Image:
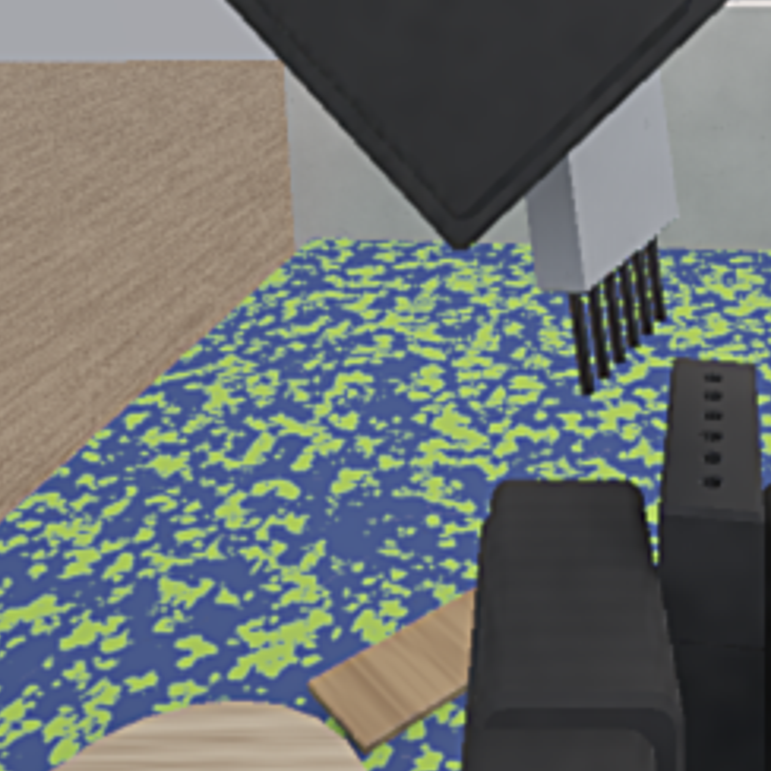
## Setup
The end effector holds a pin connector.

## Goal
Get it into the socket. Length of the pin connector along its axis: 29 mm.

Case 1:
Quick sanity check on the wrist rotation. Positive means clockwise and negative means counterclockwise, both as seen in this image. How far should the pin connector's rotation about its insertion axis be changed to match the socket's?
-18°

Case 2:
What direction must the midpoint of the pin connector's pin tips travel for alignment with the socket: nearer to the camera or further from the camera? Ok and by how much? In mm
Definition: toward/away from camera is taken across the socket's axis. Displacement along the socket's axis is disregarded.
nearer, 3 mm

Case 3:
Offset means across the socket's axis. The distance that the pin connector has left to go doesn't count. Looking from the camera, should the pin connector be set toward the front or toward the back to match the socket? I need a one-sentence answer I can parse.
It should be set toward the front.

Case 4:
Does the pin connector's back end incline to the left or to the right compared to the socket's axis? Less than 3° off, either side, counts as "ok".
left

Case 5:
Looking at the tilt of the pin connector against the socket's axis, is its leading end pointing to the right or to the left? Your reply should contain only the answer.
right

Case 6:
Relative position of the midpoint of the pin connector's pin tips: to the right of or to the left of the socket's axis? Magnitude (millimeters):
left, 6 mm

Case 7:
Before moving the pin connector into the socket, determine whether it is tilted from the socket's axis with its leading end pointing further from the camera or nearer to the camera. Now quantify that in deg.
nearer, 5°

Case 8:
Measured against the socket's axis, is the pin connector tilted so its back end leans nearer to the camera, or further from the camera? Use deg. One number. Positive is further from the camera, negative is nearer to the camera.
5

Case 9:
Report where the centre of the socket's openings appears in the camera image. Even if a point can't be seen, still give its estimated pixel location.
[712, 424]

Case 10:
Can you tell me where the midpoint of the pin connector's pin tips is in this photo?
[626, 354]

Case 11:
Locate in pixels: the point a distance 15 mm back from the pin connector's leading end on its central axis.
[598, 138]

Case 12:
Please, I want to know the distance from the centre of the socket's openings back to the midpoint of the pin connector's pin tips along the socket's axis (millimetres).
3 mm

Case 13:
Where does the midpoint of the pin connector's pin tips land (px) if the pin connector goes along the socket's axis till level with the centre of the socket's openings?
[627, 393]
